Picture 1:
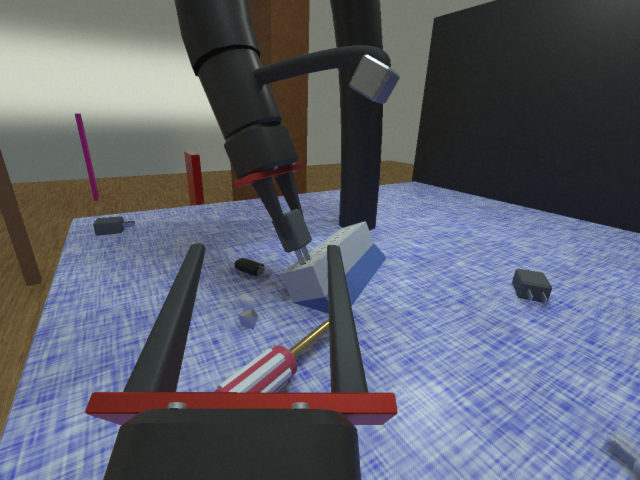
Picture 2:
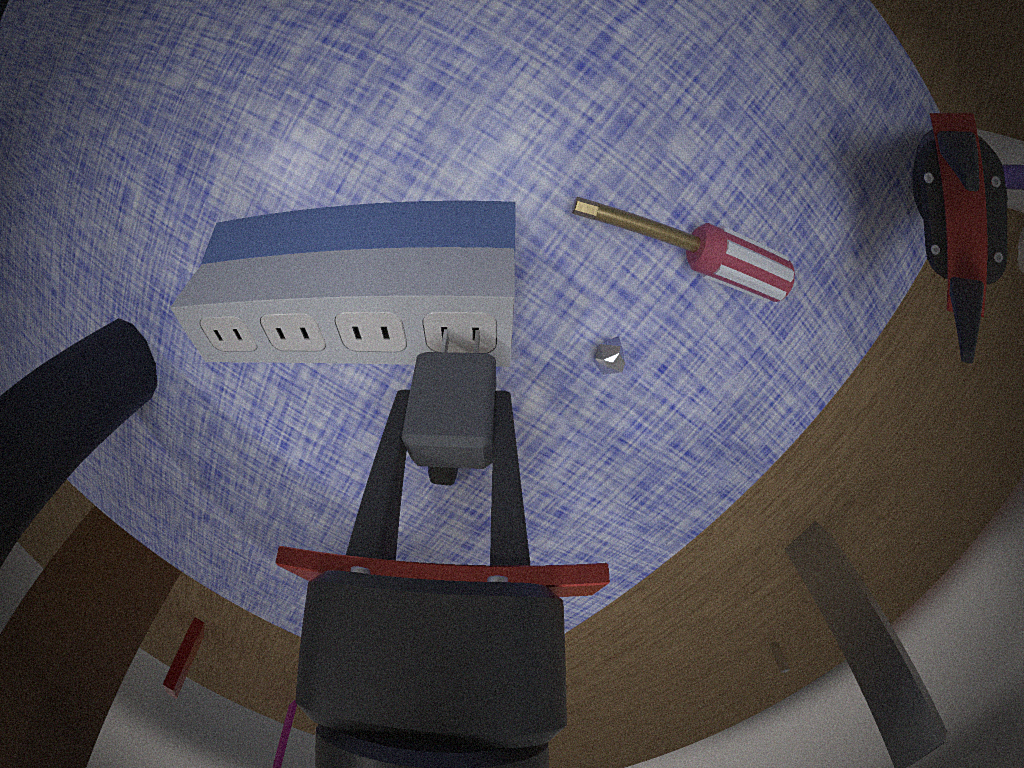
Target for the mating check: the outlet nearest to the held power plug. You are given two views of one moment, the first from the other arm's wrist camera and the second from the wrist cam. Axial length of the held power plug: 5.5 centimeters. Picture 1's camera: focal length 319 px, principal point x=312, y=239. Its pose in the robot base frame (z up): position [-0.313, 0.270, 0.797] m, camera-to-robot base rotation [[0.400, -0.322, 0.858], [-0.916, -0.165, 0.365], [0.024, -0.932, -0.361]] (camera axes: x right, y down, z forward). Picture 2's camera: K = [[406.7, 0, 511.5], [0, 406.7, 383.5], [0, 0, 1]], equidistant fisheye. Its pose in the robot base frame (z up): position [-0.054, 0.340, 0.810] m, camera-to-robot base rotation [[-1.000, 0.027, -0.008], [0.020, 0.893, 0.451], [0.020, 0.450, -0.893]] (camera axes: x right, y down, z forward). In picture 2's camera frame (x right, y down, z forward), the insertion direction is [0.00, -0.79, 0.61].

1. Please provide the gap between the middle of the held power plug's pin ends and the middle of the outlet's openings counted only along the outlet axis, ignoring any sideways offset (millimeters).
0.4 mm
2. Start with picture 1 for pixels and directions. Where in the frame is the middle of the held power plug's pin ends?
x=305, y=261
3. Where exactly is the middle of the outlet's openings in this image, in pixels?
x=306, y=261
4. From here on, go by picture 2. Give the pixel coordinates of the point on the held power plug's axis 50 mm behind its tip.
x=449, y=445
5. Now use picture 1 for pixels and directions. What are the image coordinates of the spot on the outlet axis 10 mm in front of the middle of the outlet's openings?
x=302, y=253
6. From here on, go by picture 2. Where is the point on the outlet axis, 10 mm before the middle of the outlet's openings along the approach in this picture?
x=458, y=352
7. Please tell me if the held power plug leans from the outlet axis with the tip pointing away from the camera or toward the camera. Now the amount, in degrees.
toward, 2°
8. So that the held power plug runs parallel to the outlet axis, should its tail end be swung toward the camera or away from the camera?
toward
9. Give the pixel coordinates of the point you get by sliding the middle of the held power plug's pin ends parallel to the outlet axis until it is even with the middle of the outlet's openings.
x=462, y=333
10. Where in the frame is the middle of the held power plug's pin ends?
x=462, y=334
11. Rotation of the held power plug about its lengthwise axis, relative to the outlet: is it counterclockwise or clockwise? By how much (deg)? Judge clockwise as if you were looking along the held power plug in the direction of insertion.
counterclockwise, 1°
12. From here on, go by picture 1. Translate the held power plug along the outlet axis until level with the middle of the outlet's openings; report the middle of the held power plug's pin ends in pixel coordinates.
x=305, y=262
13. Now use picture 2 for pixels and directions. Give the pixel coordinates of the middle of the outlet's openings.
x=460, y=333
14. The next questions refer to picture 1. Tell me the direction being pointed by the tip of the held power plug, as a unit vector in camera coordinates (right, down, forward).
[0.39, 0.92, 0.11]
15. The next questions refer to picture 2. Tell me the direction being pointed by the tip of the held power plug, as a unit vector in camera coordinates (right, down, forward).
[0.02, -0.81, 0.58]
